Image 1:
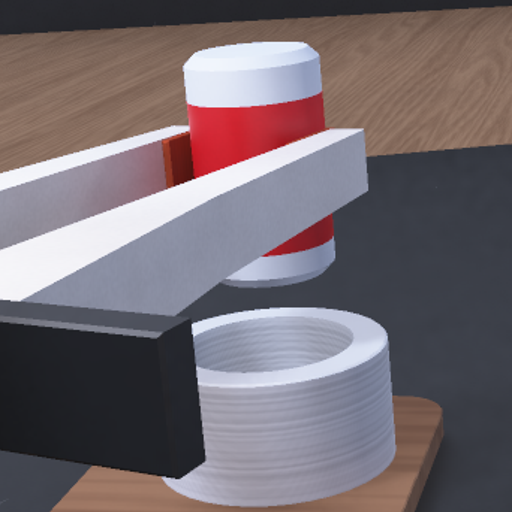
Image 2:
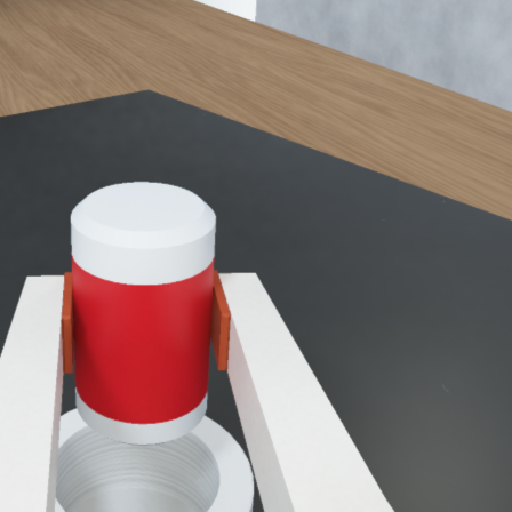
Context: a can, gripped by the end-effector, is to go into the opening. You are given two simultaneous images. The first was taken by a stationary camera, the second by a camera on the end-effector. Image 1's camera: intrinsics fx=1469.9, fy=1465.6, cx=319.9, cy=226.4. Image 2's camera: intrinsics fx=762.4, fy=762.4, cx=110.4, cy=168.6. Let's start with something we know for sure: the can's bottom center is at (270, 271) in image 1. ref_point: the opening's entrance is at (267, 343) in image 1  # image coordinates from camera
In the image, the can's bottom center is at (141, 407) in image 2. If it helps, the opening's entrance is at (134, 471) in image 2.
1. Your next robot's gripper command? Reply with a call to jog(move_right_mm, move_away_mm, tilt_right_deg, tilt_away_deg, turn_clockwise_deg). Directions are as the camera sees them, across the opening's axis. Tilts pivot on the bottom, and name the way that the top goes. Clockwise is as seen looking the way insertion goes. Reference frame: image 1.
jog(-1.9, -0.7, 0, 0, 0)
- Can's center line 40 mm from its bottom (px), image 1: (251, 62)
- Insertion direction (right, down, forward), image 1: [0.08, 0.97, 0.24]
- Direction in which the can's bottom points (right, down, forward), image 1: [0.08, 0.97, 0.24]
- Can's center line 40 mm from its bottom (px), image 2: (143, 218)
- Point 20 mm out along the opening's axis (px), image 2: (135, 386)
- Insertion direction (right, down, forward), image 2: [0.01, 0.93, 0.36]
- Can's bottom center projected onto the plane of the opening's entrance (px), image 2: (140, 465)
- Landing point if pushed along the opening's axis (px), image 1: (277, 341)
